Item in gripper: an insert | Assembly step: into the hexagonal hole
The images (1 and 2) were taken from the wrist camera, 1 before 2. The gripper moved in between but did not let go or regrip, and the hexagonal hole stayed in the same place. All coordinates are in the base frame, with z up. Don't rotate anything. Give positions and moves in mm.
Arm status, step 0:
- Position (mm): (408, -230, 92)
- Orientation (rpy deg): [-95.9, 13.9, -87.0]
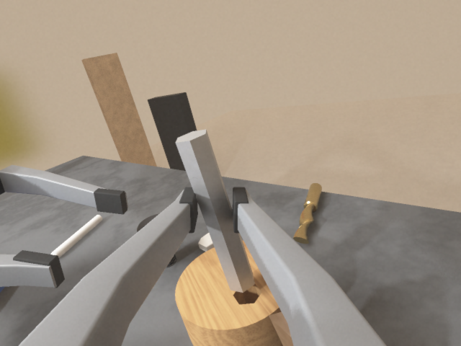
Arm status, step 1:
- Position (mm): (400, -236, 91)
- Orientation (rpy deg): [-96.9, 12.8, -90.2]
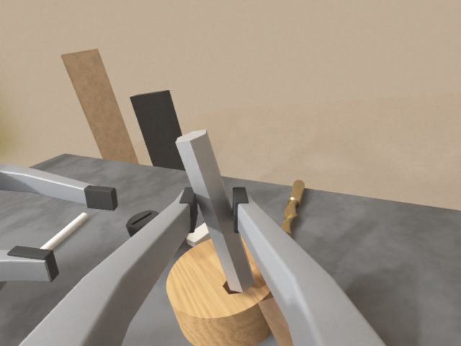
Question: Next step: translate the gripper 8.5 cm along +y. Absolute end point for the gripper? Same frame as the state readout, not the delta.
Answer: (400, -151, 91)
